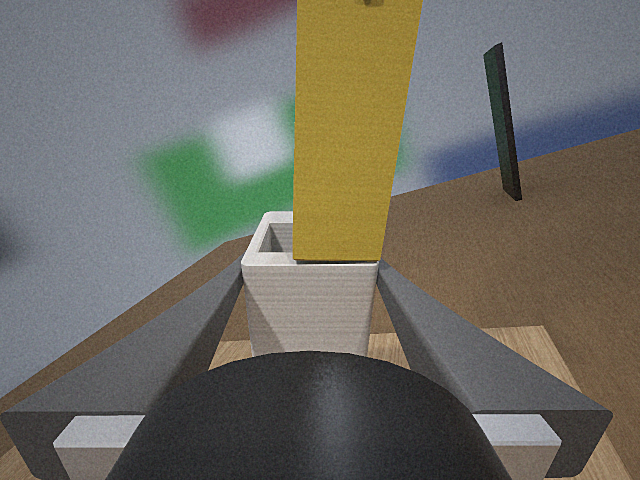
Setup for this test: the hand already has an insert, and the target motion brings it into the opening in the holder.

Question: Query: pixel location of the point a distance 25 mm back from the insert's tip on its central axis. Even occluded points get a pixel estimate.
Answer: (334, 196)
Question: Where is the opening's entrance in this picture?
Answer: (302, 234)
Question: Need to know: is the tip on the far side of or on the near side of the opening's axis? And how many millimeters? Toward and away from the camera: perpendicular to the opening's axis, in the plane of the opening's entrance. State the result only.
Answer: Near side, 15.3 mm
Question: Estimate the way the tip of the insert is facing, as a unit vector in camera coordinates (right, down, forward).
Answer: [-0.05, 0.92, 0.39]
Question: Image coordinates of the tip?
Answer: (331, 244)
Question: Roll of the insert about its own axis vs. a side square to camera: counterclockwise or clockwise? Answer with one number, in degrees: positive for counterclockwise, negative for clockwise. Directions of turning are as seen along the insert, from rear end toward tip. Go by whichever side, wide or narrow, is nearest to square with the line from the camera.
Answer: 9
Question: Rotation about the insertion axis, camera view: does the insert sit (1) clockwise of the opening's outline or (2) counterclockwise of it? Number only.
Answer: 2
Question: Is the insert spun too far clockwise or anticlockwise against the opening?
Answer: anticlockwise
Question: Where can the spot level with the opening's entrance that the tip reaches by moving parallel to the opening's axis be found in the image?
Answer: (330, 246)
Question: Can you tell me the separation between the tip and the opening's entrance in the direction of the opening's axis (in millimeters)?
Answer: 1.3 mm
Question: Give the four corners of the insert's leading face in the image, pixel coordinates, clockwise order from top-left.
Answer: (294, 230), (358, 231), (376, 261), (294, 260)
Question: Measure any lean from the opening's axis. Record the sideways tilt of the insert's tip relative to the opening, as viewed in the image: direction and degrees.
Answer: Left, 2°
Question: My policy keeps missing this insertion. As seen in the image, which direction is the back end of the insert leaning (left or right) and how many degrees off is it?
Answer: Right, 2 degrees
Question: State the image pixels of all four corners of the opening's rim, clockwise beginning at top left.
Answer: (269, 221), (336, 221), (344, 251), (257, 251)
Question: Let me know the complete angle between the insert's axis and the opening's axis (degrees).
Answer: 3 deg
